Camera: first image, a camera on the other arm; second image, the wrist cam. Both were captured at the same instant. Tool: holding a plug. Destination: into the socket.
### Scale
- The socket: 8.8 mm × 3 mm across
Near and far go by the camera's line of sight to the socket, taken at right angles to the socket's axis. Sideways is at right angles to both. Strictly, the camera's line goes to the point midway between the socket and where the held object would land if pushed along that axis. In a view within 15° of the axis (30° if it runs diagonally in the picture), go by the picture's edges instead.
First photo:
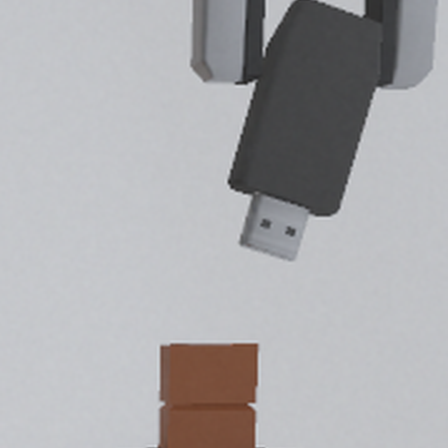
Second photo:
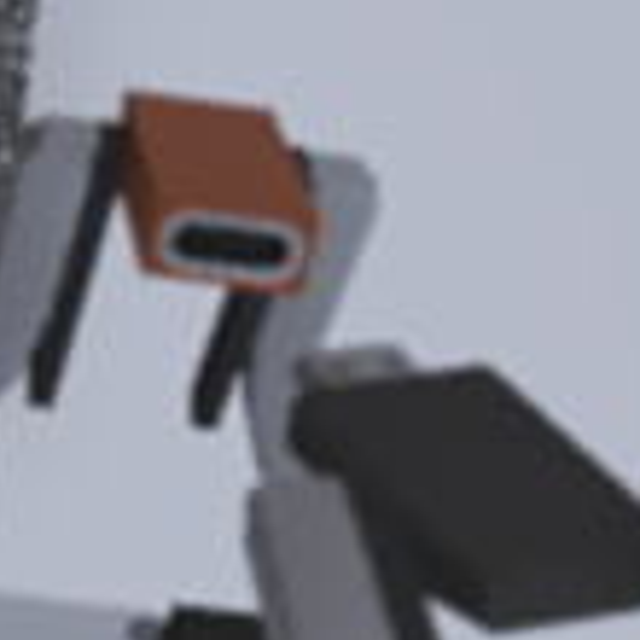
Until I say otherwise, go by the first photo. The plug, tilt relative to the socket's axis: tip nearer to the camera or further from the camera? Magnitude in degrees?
nearer, 5°

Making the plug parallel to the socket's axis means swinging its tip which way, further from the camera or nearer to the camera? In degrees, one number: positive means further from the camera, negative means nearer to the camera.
5

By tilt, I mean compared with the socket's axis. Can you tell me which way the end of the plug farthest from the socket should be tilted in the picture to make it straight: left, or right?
Left

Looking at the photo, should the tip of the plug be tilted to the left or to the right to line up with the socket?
To the right.

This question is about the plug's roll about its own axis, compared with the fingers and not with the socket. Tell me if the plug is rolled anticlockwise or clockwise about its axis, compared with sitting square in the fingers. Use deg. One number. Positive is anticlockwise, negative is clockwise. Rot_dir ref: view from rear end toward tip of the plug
0

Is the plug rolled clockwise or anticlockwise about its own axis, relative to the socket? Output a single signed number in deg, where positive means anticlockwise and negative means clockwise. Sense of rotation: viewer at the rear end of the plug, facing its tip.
9
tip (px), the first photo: (266, 253)
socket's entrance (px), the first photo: (208, 344)
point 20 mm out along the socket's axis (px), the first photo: (213, 194)
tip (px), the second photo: (344, 362)
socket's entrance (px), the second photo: (230, 246)
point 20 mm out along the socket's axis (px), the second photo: (273, 365)
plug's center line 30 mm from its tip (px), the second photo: (563, 579)
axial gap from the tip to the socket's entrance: 1.2 cm
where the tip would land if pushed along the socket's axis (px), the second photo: (315, 291)
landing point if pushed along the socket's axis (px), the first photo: (263, 343)

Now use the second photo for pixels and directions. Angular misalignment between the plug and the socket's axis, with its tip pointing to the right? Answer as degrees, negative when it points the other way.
-13

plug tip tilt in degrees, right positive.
-13
